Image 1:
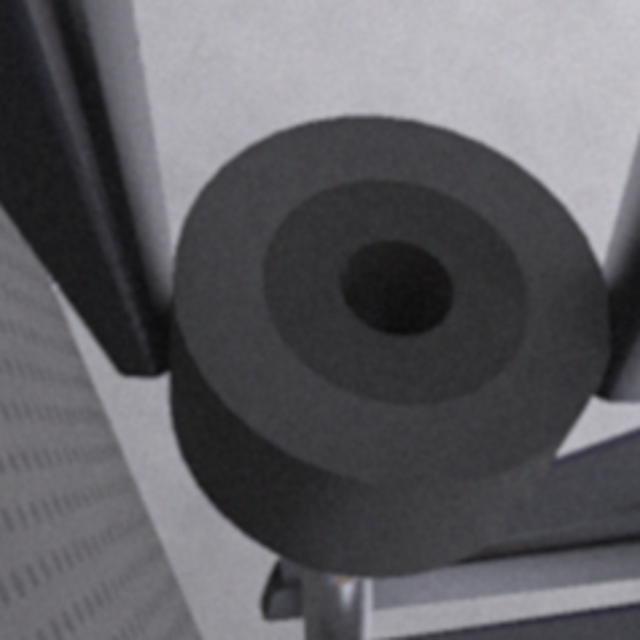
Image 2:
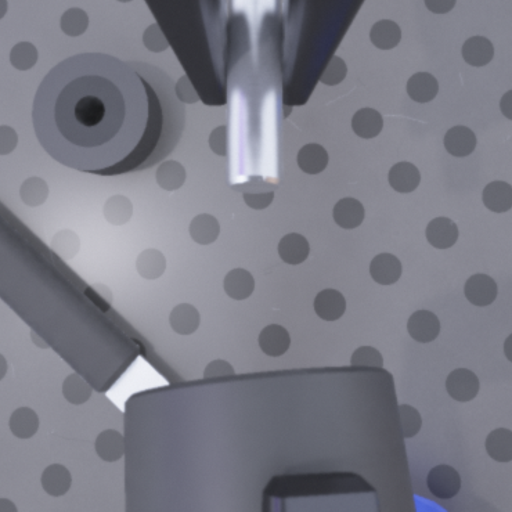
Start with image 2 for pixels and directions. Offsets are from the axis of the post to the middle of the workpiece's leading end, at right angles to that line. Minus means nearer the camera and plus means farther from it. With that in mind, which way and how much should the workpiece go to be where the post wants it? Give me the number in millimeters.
+2.3 mm

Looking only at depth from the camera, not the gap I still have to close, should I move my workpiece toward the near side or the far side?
Toward the far side.

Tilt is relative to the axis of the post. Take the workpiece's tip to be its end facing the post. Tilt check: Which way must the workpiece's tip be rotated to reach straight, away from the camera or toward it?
The tip must be rotated 7.1° toward the camera.

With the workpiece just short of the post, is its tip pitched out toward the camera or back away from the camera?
Back away from the camera

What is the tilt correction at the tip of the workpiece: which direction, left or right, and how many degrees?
Right, 5.5°
